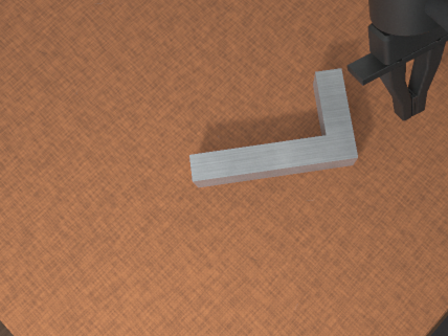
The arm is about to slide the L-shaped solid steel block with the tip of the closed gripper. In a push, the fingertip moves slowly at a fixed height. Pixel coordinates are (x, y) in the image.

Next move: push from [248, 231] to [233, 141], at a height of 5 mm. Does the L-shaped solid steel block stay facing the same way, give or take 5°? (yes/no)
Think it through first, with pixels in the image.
In the image, it goes mostly up.
The center of mass is at [291, 144].
The push's line passes left of the center of mass.
Pushing up, left of the center of mass, turns it clockwise.
Answer: no
